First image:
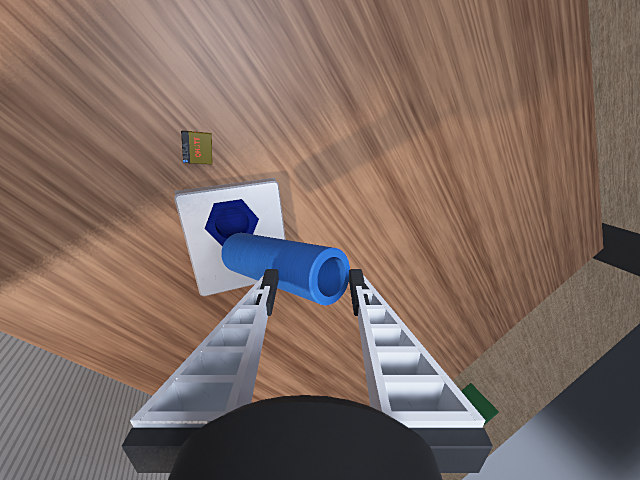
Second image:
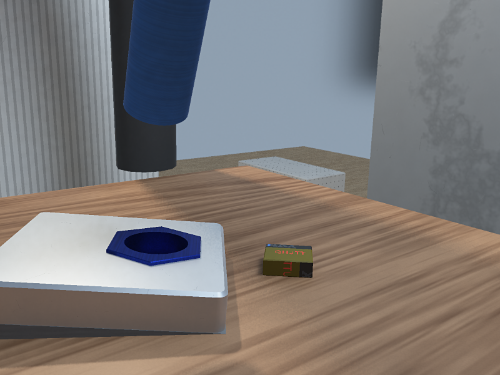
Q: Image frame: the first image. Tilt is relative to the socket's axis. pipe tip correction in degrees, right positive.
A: 24

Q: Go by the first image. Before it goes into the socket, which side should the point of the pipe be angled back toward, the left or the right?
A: It should be angled back toward the right.

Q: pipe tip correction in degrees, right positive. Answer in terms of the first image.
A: 24

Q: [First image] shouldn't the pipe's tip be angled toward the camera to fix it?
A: yes

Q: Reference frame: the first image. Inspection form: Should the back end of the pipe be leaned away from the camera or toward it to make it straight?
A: The back end should be leaned 6° away from the camera.

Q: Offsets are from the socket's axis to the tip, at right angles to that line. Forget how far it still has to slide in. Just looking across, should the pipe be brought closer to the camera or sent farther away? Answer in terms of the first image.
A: closer

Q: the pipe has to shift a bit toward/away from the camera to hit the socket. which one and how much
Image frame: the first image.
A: toward, 4 mm
